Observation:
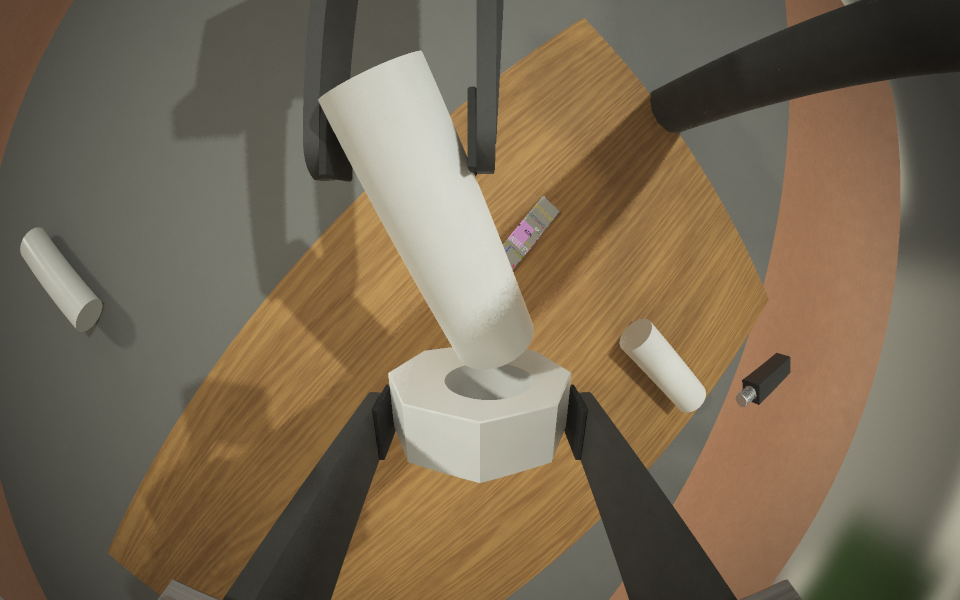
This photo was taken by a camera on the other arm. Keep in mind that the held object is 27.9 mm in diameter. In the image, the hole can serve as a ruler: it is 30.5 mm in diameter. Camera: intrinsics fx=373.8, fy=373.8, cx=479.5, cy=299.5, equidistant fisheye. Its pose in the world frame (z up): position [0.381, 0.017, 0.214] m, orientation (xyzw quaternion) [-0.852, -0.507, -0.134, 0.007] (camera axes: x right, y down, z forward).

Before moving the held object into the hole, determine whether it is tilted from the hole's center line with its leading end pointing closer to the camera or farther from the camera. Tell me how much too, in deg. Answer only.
25° farther
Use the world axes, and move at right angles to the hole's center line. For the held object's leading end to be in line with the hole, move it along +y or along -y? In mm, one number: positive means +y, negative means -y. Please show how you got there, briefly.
Move right ≈ -1.8 mm, along [0.45, 0.85, 0.27]
Move farther from the camera ≈ -4.1 mm, along [0.04, 0.28, -0.96]
y: -1.8 × 0.85 + -4.1 × 0.28 = -2.7 mm
So: -2.7
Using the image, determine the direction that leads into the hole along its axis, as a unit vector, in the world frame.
[0.89, -0.44, -0.09]
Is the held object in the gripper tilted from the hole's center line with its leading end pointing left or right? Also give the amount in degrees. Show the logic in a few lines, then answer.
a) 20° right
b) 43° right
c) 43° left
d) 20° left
Leading end at (494, 338)
50 mm back along its center line: (433, 210)
If it were straight, that would be at (495, 188)
The difference has a component of 57.1 px left
At about 3.37 px/mm, that's 57.1 / 3.37 = 16.9 mm
Its back end leans asin(16.9 / 50) = 20° that way, so its leading end points right
So: a
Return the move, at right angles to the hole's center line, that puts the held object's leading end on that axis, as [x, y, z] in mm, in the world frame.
[-1.0, -2.7, 3.5]
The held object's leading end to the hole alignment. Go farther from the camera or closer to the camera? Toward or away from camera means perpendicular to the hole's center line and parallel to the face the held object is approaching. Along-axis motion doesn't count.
closer
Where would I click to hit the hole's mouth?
(488, 379)
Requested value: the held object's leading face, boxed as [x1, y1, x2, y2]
[457, 310, 533, 369]
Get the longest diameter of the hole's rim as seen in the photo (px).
89
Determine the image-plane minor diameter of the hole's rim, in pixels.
37
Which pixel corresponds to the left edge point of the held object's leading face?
(457, 347)
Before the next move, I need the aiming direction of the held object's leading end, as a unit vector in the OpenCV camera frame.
[0.35, 0.75, 0.56]
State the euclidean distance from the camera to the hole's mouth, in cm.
12.9 cm
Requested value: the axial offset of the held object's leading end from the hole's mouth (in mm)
13.6
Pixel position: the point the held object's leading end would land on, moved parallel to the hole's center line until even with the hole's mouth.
(494, 374)
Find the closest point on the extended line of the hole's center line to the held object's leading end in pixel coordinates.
(489, 342)
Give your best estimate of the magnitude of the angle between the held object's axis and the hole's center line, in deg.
31
